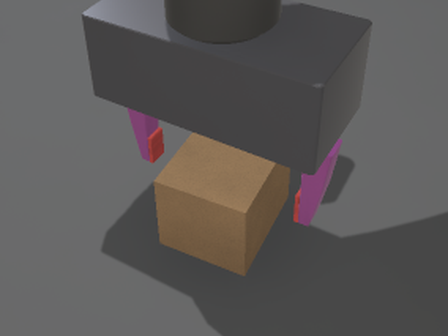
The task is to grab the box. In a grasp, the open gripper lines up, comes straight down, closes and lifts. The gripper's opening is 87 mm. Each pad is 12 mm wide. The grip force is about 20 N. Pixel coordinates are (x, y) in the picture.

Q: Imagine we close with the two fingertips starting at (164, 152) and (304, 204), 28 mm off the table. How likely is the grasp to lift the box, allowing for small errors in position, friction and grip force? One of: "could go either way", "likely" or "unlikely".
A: likely
